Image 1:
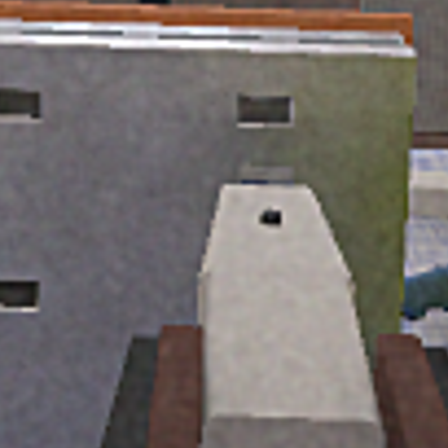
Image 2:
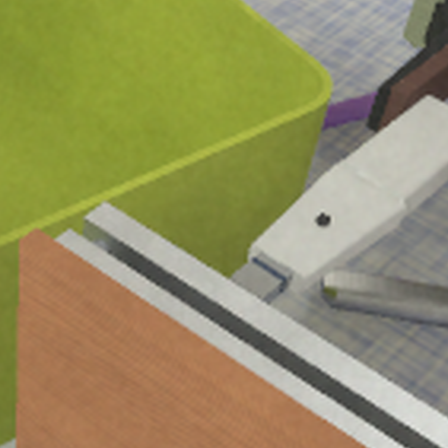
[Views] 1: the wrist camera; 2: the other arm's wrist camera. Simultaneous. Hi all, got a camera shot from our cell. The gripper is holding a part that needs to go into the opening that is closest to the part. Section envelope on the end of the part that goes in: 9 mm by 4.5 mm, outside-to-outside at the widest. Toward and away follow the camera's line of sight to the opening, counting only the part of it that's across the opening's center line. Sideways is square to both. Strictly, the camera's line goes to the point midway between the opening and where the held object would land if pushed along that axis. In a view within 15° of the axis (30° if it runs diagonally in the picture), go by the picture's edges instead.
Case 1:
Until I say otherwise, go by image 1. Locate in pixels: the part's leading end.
(264, 178)
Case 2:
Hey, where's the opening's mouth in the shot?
(265, 111)
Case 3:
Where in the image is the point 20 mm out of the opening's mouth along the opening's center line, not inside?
(273, 146)
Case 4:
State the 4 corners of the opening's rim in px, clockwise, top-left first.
(240, 98), (291, 99), (290, 125), (239, 124)
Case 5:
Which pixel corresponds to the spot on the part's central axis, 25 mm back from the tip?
(269, 236)
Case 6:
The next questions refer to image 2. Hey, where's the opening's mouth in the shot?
(202, 306)
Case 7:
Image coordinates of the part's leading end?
(243, 295)
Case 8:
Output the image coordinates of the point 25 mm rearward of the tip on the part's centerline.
(311, 240)
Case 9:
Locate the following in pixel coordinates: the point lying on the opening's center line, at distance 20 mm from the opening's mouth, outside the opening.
(259, 257)
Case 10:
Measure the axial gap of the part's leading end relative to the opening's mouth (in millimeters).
15.1
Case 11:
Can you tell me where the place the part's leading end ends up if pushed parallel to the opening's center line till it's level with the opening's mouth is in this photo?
(201, 332)
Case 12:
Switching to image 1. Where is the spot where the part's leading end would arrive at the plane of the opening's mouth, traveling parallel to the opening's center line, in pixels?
(258, 150)
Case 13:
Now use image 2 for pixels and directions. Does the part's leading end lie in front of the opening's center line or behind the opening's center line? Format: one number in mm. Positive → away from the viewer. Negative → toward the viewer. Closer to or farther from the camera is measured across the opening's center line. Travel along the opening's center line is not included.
+6.3
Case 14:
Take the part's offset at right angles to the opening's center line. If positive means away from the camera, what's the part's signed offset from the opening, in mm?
+6.3 mm
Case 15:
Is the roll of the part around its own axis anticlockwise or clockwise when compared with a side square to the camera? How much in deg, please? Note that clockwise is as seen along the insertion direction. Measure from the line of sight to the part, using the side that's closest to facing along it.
Can't tell exactly from this view: probably between 32 deg clockwise and 4 deg clockwise. A closer look or another angle would help.
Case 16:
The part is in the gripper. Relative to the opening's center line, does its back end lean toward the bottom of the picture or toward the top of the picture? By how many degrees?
2 deg down
